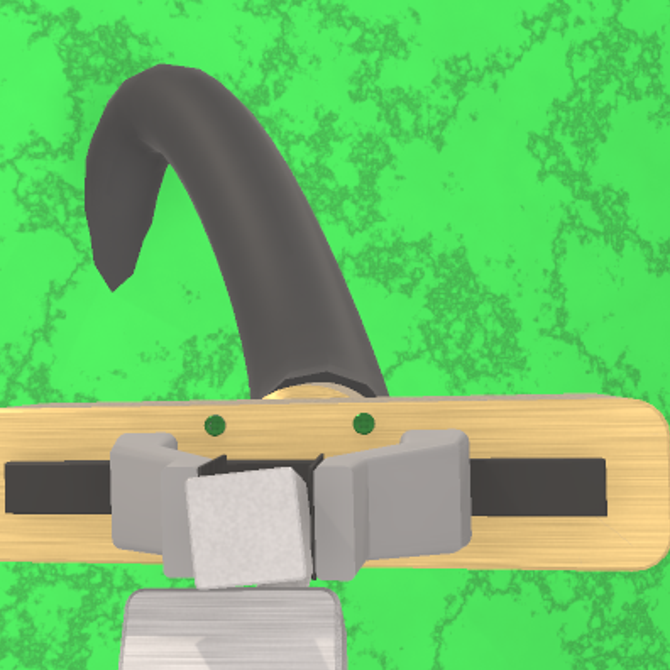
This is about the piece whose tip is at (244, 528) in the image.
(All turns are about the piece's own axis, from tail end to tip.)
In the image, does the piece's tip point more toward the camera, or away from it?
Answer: toward
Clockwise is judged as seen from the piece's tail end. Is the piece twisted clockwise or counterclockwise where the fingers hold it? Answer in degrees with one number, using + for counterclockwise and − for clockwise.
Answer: -6
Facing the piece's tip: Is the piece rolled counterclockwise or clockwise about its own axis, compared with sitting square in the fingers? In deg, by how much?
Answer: 6° counterclockwise
